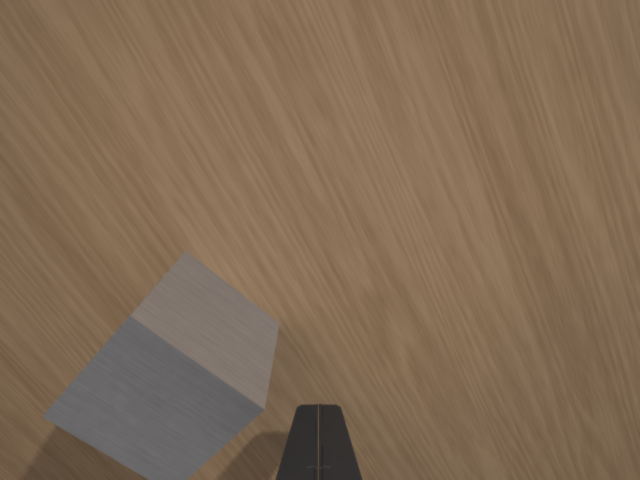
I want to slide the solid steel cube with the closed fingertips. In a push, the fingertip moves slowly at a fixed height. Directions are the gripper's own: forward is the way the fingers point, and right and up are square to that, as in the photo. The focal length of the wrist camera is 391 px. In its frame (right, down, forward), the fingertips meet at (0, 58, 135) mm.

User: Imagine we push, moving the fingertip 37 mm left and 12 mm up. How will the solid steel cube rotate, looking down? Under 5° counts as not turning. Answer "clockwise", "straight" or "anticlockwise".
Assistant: clockwise

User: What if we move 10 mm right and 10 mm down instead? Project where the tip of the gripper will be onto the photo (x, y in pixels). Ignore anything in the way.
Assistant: (348, 432)
